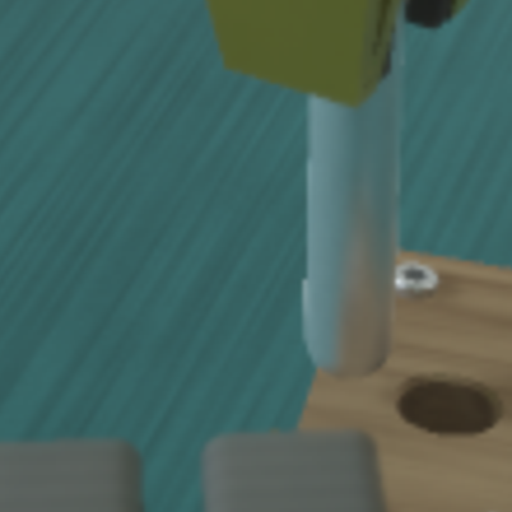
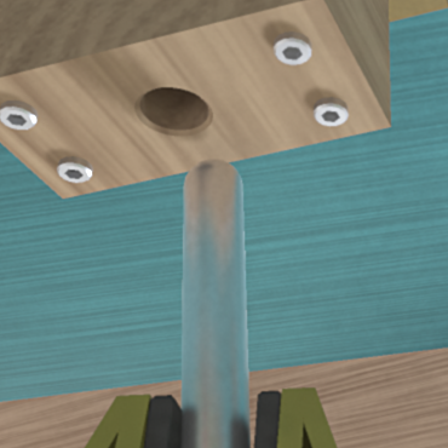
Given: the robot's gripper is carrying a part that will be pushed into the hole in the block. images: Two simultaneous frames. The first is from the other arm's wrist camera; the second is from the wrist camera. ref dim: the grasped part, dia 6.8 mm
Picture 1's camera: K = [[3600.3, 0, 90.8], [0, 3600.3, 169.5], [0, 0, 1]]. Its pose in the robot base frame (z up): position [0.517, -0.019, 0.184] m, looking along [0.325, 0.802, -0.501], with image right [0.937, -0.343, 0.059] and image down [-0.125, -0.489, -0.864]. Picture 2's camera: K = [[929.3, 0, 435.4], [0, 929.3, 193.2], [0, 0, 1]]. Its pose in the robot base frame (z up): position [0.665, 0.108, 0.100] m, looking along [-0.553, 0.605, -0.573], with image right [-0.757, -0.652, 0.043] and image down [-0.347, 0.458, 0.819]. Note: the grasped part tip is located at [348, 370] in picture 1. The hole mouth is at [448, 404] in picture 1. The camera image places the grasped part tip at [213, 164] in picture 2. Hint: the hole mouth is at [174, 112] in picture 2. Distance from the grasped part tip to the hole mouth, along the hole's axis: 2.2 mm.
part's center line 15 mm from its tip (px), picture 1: [352, 211]
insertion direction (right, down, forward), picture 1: [-0.06, 0.86, 0.50]
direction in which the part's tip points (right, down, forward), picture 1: [0.02, 0.83, 0.56]
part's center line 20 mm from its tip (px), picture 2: [214, 314]
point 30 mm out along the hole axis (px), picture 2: [137, 351]
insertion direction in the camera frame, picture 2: [-0.04, -0.82, 0.57]
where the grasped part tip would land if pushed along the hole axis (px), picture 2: [214, 150]
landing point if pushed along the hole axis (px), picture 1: [345, 394]
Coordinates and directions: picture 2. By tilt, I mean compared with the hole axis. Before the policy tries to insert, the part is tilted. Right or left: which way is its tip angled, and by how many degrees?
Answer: Left, 6 degrees
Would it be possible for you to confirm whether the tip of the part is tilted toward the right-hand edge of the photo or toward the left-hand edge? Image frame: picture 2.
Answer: It is tilted toward the left-hand edge.
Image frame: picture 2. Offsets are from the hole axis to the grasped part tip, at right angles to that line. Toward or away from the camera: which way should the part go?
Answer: Toward the camera
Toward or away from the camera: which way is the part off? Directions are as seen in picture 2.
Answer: Away from the camera
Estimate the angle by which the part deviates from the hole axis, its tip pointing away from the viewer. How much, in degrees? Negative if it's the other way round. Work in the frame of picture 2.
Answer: 0
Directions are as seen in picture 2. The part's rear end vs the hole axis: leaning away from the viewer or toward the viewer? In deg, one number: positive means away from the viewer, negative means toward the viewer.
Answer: 0
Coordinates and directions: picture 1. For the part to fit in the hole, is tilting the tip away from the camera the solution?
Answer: No
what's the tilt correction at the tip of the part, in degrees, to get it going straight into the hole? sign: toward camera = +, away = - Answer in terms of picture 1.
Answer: +4°
